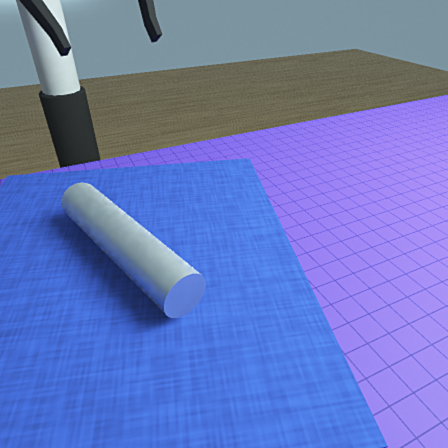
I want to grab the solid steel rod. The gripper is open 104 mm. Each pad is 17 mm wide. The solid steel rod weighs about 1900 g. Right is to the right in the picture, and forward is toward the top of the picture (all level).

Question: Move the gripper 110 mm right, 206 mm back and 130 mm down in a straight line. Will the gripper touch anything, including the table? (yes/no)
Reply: yes
